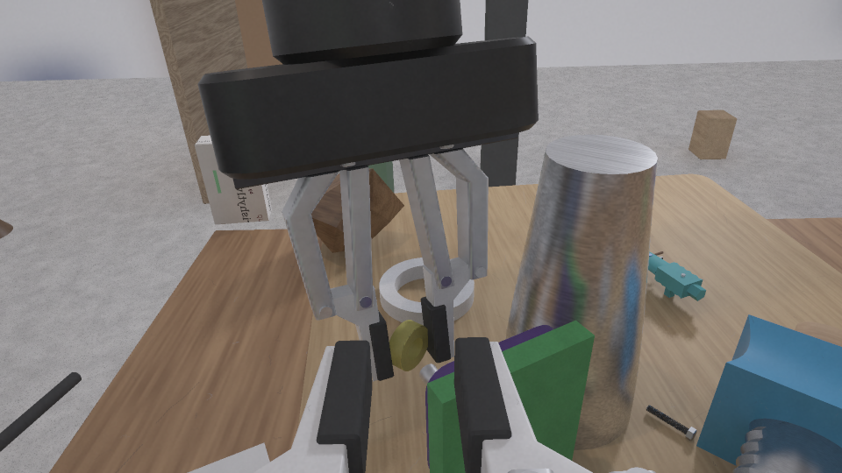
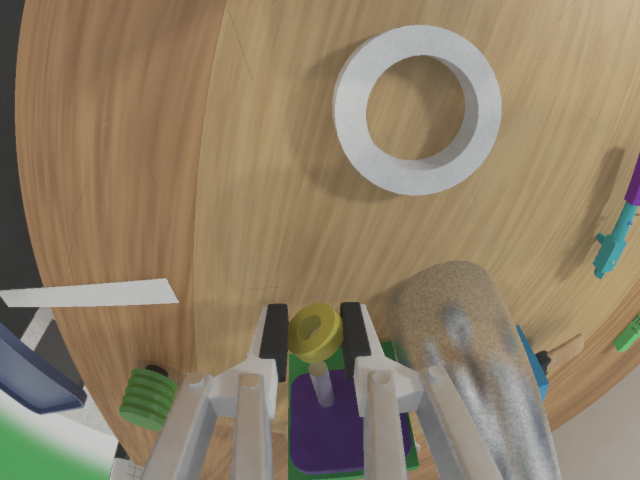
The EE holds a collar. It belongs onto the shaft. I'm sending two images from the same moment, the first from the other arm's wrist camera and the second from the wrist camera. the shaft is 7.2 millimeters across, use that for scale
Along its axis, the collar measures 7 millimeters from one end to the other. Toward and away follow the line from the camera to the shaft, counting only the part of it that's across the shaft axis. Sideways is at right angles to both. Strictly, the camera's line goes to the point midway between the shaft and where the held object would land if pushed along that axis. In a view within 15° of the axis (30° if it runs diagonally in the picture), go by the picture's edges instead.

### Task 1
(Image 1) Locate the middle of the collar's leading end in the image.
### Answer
(415, 348)
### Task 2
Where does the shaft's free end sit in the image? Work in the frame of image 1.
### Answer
(427, 371)
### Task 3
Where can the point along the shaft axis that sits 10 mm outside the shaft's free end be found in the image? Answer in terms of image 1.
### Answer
(415, 355)
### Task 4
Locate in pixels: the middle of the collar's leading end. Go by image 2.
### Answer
(320, 337)
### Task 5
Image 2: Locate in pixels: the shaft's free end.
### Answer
(317, 368)
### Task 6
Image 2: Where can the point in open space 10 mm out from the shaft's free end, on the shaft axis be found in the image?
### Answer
(313, 354)
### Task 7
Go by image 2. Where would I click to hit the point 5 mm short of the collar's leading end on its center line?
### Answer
(312, 330)
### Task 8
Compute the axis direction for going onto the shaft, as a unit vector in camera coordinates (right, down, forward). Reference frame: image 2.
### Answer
[0.14, 0.80, 0.59]
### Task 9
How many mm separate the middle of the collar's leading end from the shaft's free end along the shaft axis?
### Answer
16.0 mm
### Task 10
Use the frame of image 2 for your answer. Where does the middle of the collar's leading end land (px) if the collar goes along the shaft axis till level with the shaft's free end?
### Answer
(325, 362)
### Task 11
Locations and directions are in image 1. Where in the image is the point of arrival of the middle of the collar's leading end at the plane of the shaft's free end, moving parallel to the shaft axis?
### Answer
(434, 373)
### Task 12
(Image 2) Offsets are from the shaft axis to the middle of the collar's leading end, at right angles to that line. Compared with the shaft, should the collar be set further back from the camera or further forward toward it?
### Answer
Further forward
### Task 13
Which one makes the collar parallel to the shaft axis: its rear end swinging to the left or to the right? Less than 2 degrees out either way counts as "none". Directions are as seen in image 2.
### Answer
right
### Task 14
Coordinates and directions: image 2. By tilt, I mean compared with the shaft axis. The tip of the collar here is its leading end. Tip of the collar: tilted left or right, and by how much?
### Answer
Right by 24°
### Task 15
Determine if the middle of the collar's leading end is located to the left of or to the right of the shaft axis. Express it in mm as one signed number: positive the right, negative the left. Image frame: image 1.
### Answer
1.8
